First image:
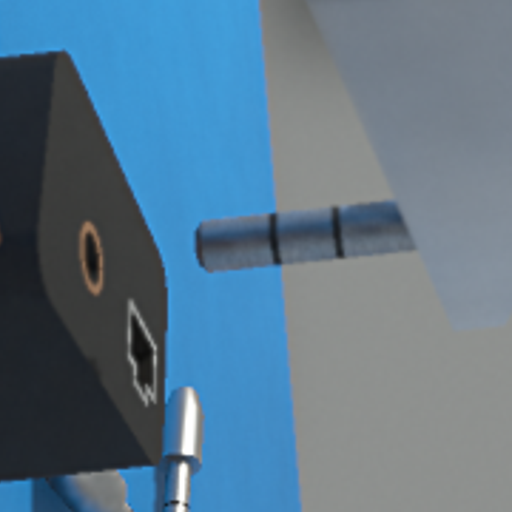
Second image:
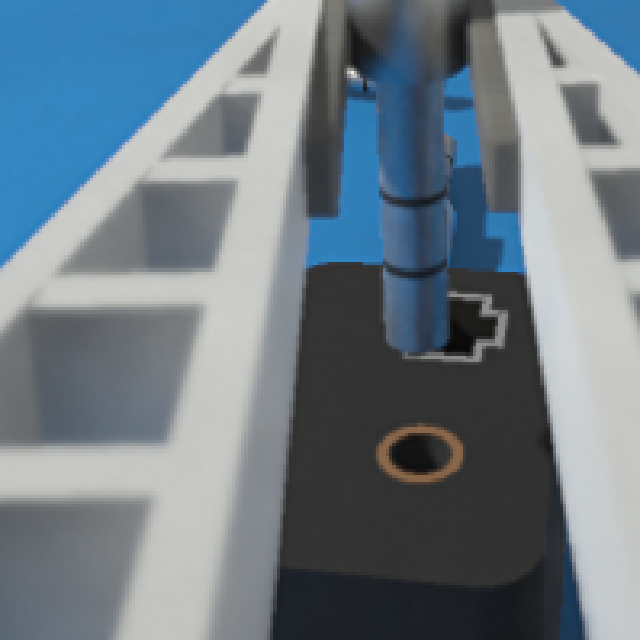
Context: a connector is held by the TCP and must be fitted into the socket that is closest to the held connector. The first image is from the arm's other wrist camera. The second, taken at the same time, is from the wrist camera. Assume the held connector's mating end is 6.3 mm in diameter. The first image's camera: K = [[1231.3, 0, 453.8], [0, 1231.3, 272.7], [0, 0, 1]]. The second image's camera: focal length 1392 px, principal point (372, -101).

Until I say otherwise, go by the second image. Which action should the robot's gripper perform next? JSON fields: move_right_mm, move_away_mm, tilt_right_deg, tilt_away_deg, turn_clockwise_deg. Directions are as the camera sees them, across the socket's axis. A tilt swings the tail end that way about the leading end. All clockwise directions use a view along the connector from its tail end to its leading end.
{"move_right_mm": -0.1, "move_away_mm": 0.0, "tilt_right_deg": 0, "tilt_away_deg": 0, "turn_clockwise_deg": 0}
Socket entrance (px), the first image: (91, 258)
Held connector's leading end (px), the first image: (198, 247)
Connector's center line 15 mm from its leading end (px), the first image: (322, 234)
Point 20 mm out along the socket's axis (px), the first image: (257, 240)
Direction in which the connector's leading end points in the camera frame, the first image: [-0.99, 0.11, -0.02]
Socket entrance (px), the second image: (420, 453)
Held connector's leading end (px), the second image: (417, 342)
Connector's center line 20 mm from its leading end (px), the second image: (411, 159)
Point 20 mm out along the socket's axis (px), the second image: (415, 279)
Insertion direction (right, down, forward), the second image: [0.04, 0.96, 0.27]
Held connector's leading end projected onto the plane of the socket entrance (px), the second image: (421, 453)
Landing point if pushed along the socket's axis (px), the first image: (91, 259)
